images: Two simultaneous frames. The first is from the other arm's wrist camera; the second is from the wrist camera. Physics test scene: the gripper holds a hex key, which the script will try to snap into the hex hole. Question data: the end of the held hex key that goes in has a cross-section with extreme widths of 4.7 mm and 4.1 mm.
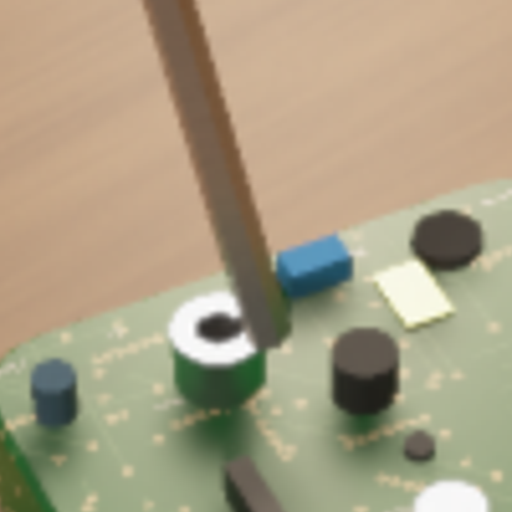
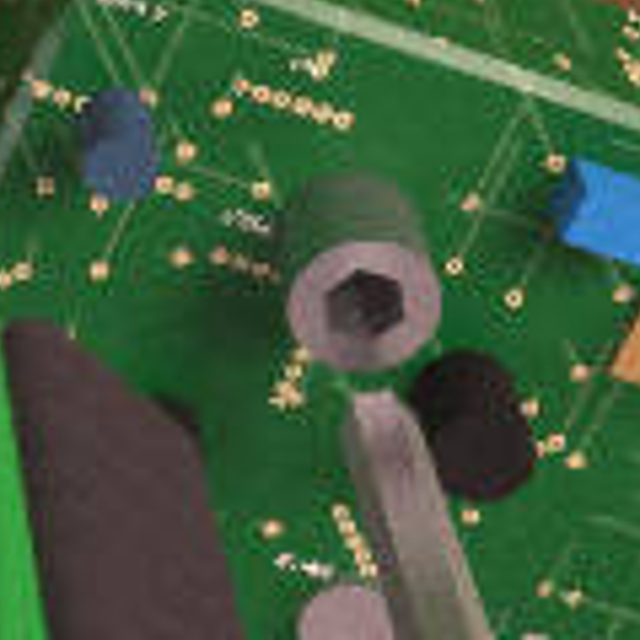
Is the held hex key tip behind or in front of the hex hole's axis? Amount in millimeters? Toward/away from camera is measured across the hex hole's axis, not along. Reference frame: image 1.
4.1 mm in front
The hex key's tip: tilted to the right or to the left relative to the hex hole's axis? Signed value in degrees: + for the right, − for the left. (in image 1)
13
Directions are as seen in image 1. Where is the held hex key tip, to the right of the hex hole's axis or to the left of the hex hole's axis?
right
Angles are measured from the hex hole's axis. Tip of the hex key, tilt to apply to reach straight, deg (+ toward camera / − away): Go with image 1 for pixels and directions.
-9°
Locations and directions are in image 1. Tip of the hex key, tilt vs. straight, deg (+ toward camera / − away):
9°
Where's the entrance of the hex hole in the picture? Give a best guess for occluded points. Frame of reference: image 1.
[218, 328]
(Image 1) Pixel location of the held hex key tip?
[270, 338]
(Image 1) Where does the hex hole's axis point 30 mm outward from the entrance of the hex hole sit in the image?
[212, 92]
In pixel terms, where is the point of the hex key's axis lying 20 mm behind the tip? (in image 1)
[219, 169]
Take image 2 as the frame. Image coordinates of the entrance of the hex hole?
[364, 306]
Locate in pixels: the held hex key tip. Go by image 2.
[377, 424]
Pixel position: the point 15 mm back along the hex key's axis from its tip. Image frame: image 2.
[419, 560]
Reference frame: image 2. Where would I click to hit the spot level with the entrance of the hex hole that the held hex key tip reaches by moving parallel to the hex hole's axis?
[369, 395]
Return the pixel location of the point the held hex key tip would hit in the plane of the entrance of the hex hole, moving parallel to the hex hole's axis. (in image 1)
[270, 356]
